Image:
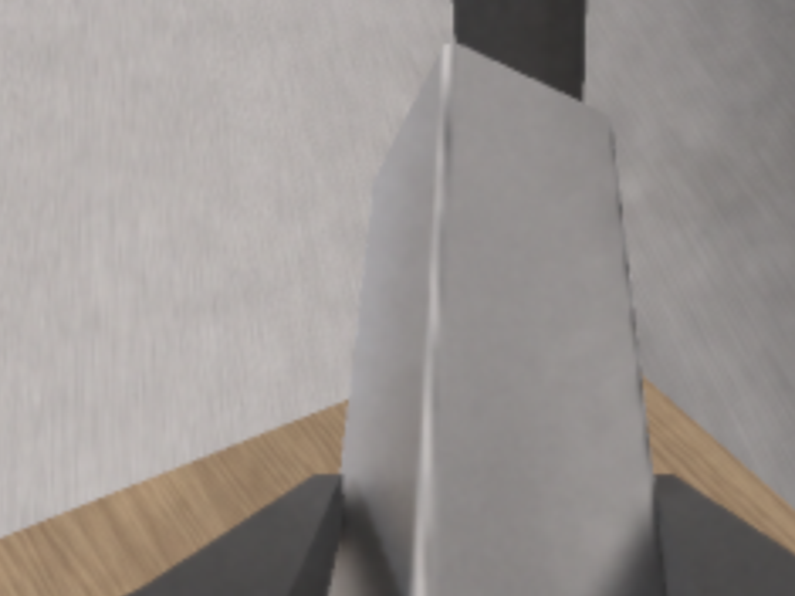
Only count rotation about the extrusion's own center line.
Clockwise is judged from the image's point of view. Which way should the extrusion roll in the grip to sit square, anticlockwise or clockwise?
Anticlockwise
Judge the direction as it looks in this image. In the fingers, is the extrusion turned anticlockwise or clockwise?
Clockwise
